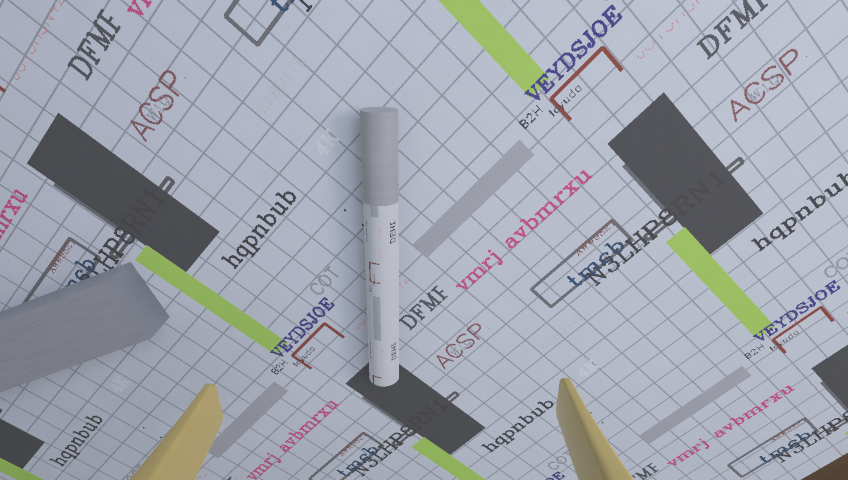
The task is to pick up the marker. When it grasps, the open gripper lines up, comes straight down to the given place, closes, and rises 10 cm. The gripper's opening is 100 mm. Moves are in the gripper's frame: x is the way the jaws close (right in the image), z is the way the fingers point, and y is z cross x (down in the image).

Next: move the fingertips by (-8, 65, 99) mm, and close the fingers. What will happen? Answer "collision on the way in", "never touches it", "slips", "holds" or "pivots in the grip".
holds
